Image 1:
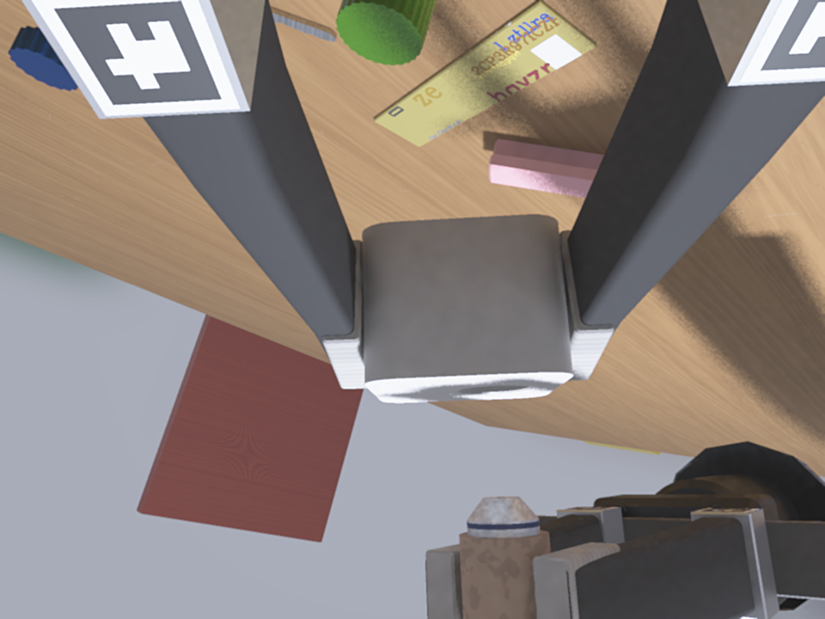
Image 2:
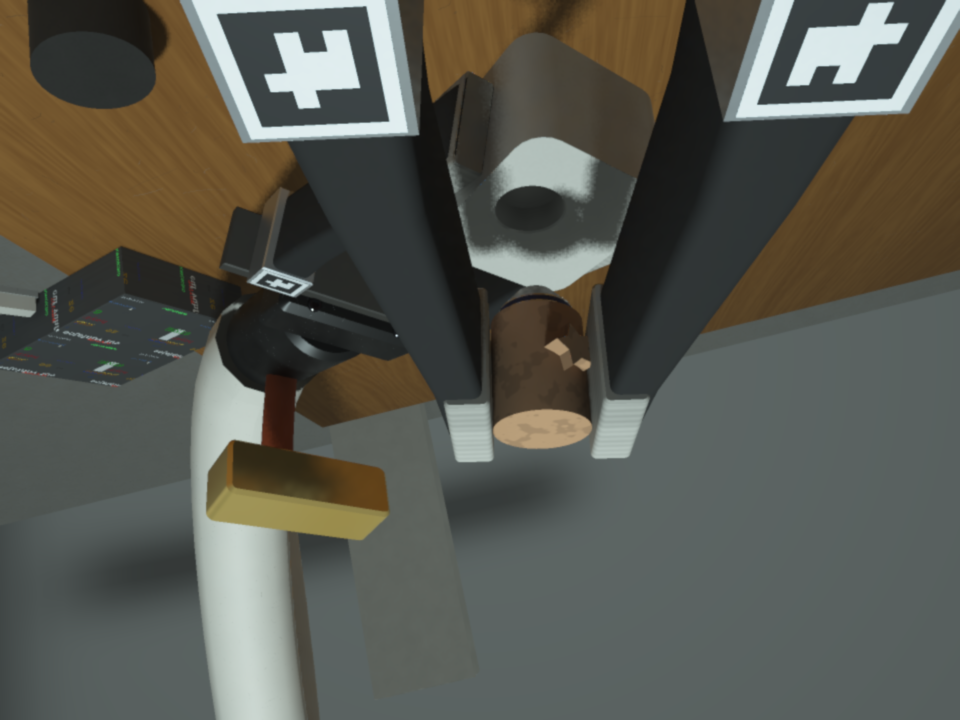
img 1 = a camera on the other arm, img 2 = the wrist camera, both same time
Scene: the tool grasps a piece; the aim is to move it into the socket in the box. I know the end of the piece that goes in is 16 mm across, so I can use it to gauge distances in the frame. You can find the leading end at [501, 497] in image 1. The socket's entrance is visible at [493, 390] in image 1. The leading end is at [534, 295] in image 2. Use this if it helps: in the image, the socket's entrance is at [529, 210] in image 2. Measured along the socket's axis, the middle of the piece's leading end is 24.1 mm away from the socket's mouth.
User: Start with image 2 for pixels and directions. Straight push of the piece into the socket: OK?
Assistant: Yes. It's lined up and straight, so guide it straight in.

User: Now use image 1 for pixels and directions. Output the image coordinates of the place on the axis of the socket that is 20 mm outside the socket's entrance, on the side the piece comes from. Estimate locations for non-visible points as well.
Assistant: [499, 478]

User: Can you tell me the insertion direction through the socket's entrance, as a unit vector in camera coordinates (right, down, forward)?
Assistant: [-0.03, -0.97, 0.25]

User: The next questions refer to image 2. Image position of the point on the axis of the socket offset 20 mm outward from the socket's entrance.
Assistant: [533, 280]

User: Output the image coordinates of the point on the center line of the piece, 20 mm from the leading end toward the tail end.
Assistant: [539, 376]

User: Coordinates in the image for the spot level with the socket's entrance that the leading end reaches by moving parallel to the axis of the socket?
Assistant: [529, 210]

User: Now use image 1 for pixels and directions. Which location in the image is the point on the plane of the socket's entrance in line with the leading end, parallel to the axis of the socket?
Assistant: [493, 390]
